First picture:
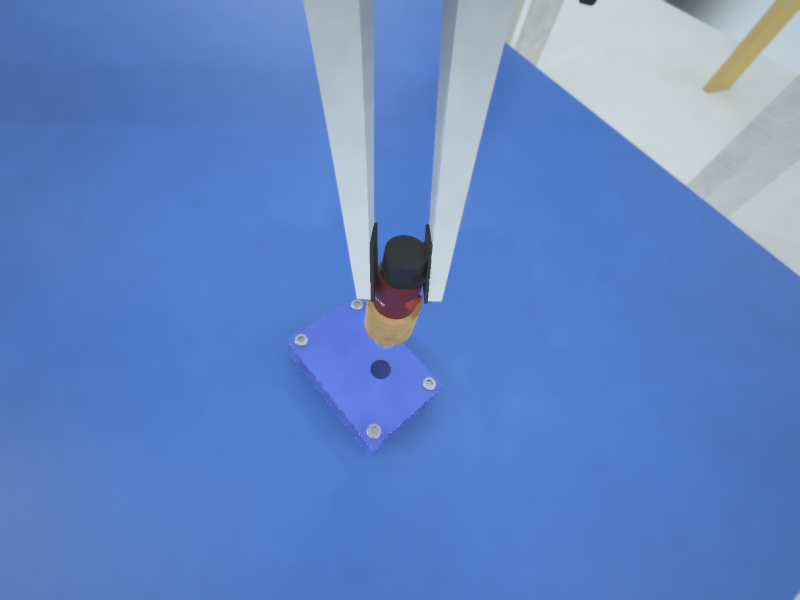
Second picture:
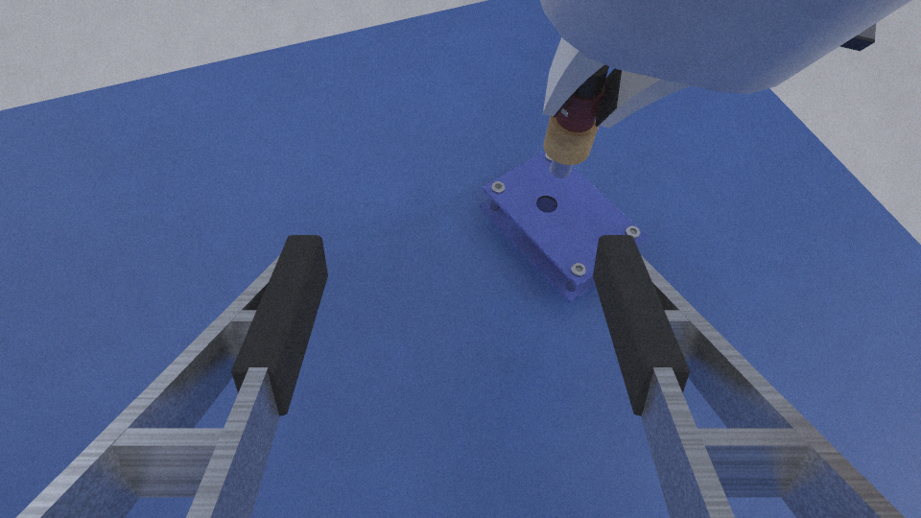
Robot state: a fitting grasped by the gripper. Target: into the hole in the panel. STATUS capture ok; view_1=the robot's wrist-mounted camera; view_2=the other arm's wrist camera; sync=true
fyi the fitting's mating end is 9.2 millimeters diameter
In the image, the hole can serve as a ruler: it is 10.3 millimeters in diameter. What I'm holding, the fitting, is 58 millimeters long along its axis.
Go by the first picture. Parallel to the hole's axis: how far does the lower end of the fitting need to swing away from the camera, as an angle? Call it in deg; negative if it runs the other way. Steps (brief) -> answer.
If it were straight, the fitting would be seen about 27° from end-on
It's seen about 27° from end-on
Its back end leans 27 - 27 = 0°
So: 0
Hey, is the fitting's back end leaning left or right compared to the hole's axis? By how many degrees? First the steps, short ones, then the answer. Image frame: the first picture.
Lower end at [385, 339]
50 mm back along its center line: [402, 269]
If it were straight, that would be at [402, 268]
The difference has a component of 0.0 px right
At about 3.18 px/mm, that's 0.0 / 3.18 = 0.0 mm
Its back end leans asin(0.0 / 50) = 0° that way
So: 0°
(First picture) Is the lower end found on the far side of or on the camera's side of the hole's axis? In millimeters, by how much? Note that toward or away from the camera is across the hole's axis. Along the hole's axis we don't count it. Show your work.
The first picture: lower end at [385, 339], hole at [380, 369]
The second picture: lower end at [559, 170], hole at [546, 204]
Let g be the gap along the axis, d the offset away from the first picture's camera, and s the offset to the right in the first picture
s ≈ -1.4 mm
In the first picture it looks 12.7 mm out along the axis: 0.39 g + 0.92 d + 0.01 s = 12.7
In the second picture it looks 15.6 mm out along the axis: 0.62 g - 0.78 d - 0.01 s = 15.6
Solving: g = 27.7 mm, d = 2.1 mm
So: Far side, 2.1 mm
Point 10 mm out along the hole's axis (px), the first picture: [382, 361]
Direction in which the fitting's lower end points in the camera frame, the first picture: [-0.14, 0.52, 0.84]
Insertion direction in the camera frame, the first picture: [-0.14, 0.53, 0.84]
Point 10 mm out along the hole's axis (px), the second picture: [550, 191]
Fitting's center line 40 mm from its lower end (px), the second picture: [579, 102]
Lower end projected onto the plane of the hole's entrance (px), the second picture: [548, 208]
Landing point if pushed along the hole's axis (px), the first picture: [379, 364]
